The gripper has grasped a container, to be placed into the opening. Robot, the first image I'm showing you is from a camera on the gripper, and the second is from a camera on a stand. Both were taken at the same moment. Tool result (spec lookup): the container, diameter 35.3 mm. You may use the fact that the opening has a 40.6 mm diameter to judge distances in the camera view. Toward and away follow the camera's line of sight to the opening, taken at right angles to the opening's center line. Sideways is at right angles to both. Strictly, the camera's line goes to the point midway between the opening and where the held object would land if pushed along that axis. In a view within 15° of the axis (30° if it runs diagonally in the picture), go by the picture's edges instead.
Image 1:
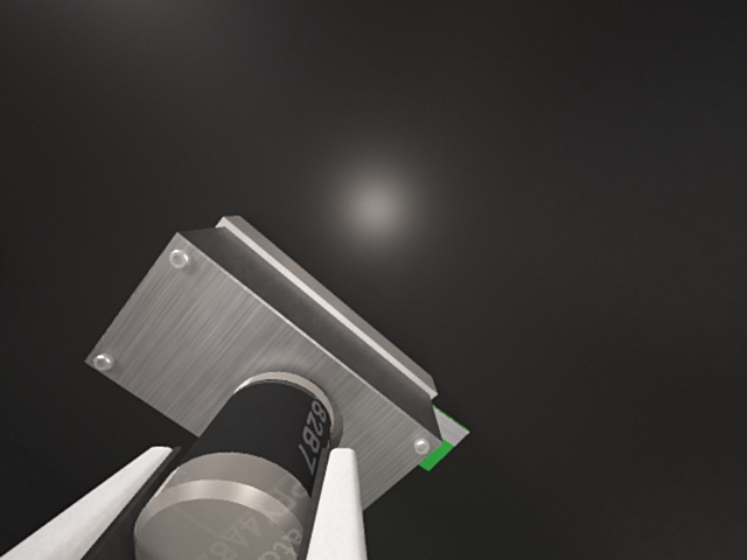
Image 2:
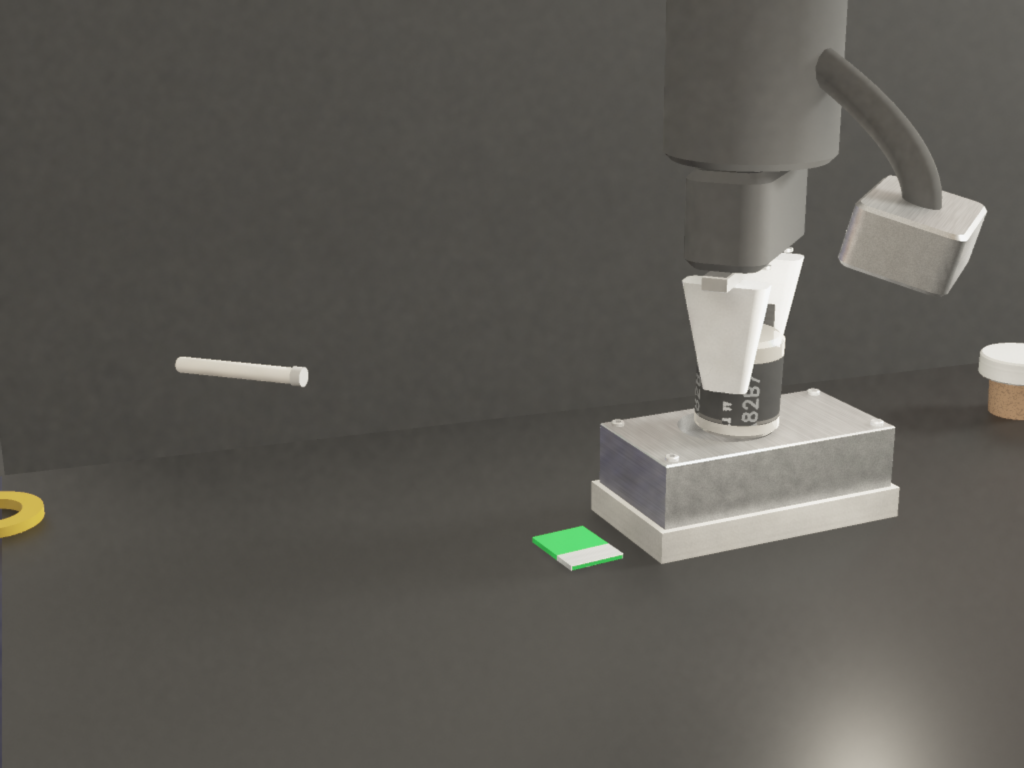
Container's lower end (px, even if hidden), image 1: (282, 415)
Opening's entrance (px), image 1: (285, 424)
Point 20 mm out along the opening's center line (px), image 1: (262, 479)
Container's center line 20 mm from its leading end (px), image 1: (259, 466)
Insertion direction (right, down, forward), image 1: [0.01, -0.25, 0.97]
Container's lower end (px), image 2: (735, 425)
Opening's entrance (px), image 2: (725, 425)
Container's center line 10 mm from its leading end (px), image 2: (737, 403)
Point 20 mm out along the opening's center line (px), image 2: (727, 380)
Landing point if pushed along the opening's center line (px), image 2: (735, 426)
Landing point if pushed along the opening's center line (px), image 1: (283, 413)

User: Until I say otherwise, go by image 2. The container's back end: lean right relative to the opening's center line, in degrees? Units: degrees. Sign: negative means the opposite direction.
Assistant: 1.2

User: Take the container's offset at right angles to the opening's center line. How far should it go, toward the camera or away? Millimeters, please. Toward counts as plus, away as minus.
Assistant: -0.9 mm

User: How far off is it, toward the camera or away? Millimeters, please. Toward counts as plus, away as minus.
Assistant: +0.9 mm

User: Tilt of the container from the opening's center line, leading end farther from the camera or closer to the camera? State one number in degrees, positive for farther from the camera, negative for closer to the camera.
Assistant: 1.1

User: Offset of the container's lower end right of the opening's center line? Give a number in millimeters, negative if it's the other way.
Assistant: 4.3

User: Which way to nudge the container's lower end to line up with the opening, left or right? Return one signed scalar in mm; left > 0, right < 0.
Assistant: 4.3

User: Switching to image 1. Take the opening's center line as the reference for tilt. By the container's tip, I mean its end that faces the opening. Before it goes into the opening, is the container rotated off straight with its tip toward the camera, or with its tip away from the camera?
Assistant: It's rotated with its tip away from the camera.

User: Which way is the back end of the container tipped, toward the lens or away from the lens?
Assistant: Toward the lens
